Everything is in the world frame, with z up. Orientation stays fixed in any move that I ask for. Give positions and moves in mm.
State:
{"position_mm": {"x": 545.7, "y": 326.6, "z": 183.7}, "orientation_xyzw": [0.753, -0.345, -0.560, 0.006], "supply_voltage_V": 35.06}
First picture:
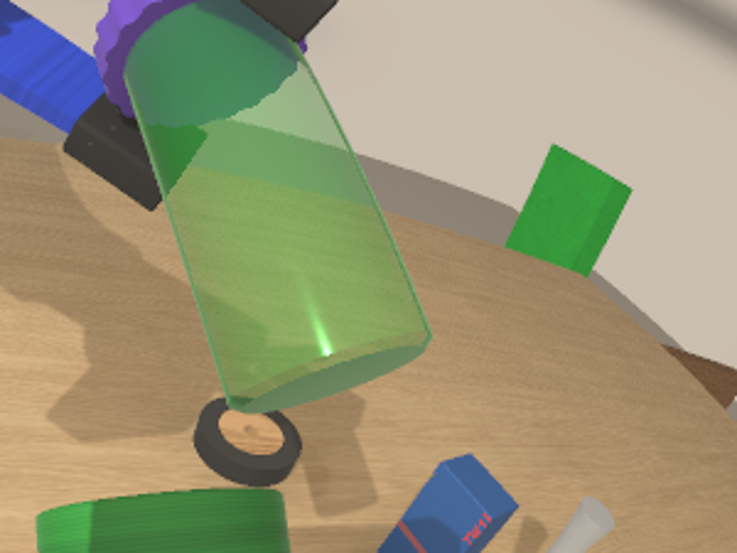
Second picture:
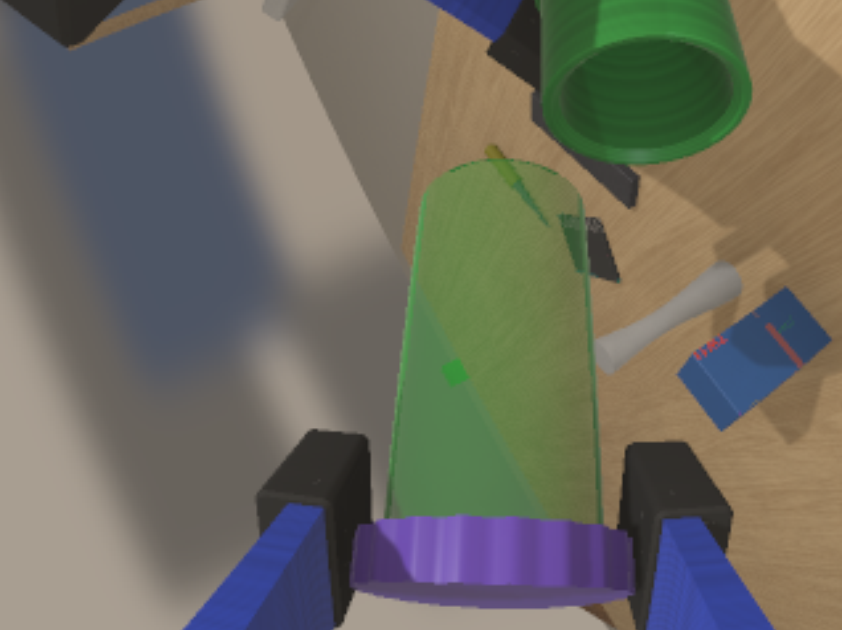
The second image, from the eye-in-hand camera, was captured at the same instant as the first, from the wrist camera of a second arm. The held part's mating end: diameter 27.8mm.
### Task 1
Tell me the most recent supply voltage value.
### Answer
35.06 V

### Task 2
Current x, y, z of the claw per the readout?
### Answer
{"x": 545.7, "y": 326.6, "z": 183.7}
